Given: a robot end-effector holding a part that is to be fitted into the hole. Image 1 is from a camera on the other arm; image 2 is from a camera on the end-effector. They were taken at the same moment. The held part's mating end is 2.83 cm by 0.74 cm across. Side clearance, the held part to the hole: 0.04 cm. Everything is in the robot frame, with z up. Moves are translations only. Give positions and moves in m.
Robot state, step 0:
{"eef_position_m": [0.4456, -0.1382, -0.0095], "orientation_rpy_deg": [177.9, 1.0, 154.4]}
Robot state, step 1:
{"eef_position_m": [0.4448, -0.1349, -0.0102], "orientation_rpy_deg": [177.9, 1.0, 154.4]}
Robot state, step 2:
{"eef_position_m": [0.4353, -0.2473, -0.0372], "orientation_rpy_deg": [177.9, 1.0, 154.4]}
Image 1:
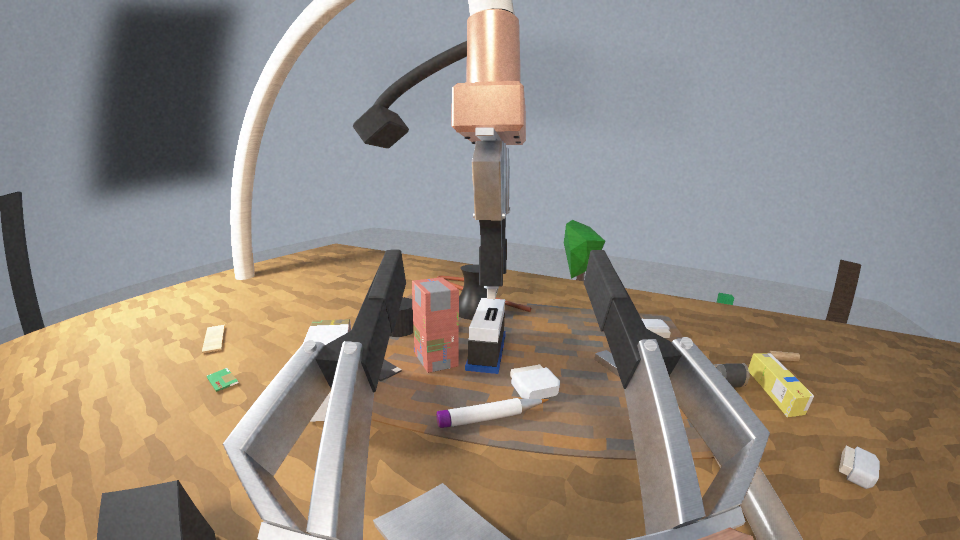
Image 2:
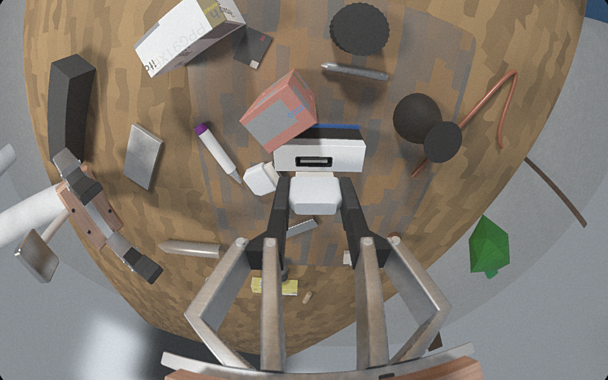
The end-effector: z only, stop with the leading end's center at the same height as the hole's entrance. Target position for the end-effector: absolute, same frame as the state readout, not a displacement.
[0.4353, -0.2473, -0.0572]
